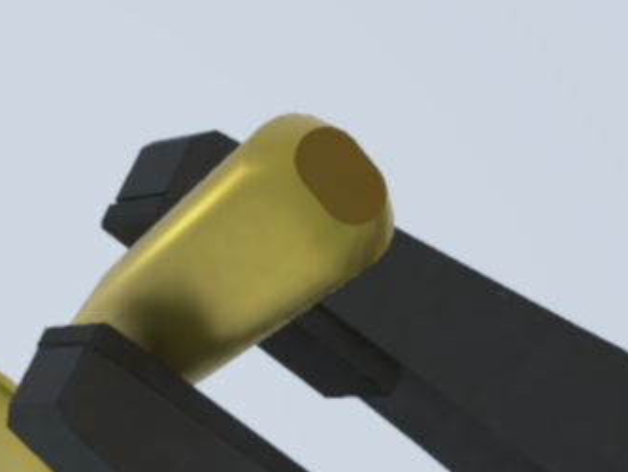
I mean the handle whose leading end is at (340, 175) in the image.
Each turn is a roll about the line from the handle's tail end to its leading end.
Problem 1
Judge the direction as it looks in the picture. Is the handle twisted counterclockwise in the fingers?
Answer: no

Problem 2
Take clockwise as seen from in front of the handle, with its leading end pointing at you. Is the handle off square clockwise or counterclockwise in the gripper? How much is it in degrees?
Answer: 22° clockwise

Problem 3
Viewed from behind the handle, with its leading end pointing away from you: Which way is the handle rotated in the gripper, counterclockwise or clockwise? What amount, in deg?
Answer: 22° counterclockwise
